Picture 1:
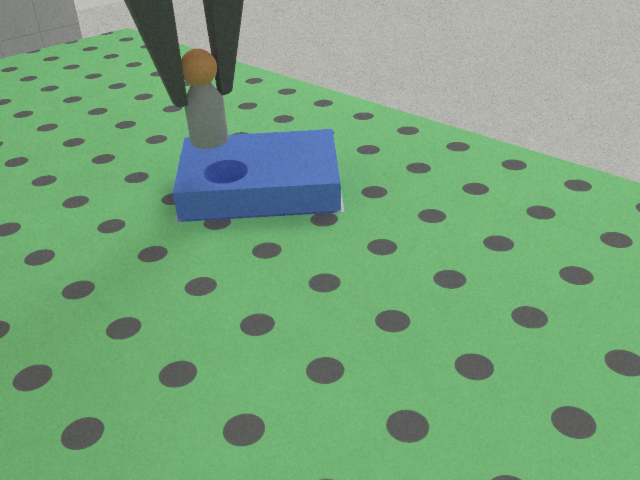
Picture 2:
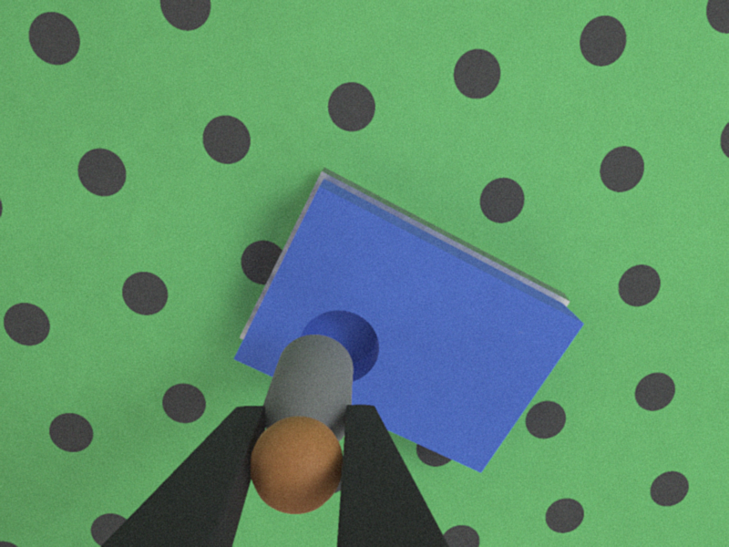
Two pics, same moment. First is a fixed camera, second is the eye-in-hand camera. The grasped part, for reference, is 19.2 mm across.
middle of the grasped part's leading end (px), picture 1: (209, 140)
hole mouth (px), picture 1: (225, 171)
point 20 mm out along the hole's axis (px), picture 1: (220, 137)
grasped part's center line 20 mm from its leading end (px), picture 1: (204, 103)
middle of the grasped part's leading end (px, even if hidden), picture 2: (315, 368)
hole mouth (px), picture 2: (339, 347)
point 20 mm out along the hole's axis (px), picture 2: (335, 381)
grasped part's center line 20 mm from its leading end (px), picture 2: (307, 410)
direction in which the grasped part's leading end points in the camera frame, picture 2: [0.00, -0.29, 0.96]
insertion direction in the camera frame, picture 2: [0.00, -0.29, 0.96]
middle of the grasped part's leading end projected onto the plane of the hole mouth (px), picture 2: (321, 338)
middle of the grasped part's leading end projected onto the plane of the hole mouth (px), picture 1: (214, 171)
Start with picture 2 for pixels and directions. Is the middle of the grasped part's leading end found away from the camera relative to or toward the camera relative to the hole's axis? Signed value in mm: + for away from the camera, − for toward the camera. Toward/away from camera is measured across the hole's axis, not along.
-2
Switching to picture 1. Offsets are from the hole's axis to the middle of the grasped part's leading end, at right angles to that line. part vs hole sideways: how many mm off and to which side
6 mm, left
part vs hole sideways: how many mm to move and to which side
6 mm, right
